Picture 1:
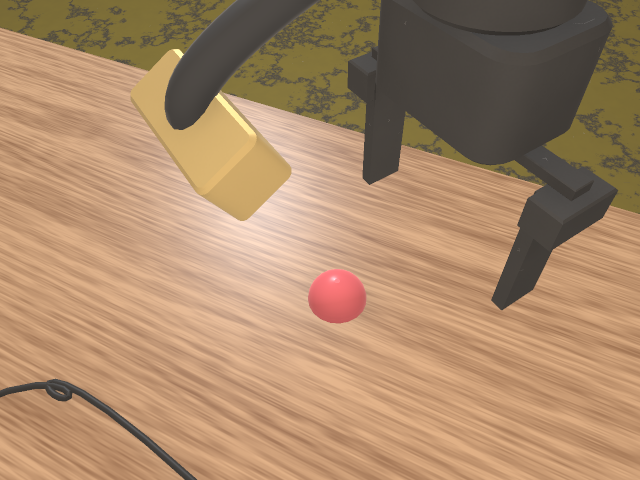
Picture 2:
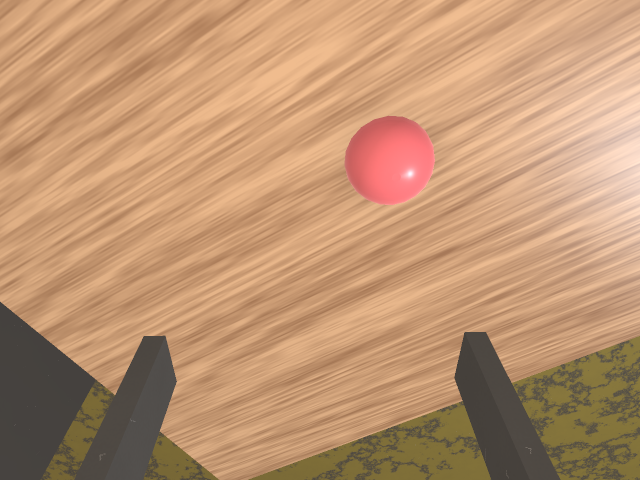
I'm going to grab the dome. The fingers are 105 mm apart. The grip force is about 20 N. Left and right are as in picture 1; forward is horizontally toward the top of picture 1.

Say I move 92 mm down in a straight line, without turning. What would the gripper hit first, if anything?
The table
